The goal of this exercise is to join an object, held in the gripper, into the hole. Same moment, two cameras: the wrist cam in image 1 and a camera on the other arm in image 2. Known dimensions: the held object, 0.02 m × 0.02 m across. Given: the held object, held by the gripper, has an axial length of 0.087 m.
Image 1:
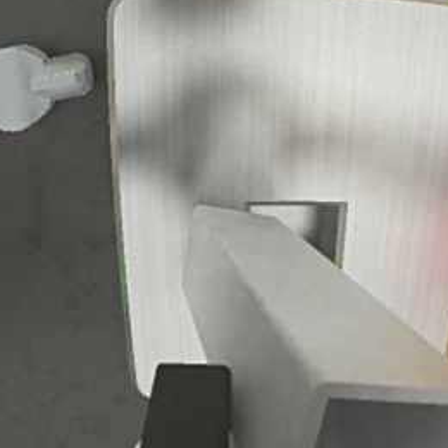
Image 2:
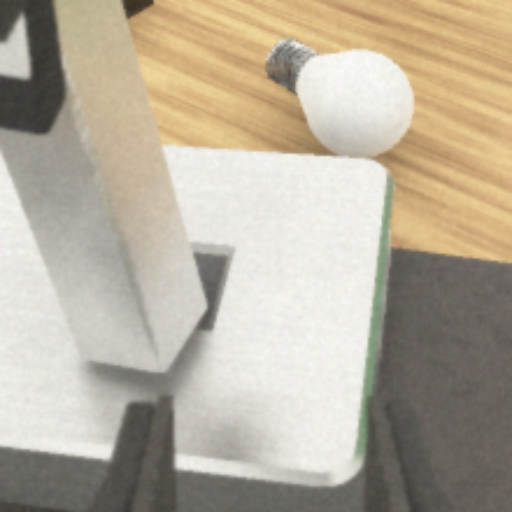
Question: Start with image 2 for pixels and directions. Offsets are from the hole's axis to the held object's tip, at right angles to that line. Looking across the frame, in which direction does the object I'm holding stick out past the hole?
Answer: To the left.
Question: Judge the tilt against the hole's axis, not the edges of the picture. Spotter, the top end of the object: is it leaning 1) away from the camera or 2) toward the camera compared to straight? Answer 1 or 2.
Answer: 1
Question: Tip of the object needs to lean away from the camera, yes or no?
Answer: Yes
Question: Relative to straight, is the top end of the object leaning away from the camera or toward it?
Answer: It leans 9.9 degrees away from the camera.
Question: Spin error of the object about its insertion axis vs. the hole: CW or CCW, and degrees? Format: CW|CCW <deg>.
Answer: CW 11.8
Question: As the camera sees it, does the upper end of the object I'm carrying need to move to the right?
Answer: Yes
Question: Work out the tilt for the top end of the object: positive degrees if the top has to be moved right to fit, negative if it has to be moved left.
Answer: +5.2°
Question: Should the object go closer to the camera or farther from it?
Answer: Farther
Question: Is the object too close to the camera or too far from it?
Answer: Too close
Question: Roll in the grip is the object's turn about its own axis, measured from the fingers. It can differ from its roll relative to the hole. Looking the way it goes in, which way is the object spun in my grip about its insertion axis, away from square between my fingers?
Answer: Clockwise
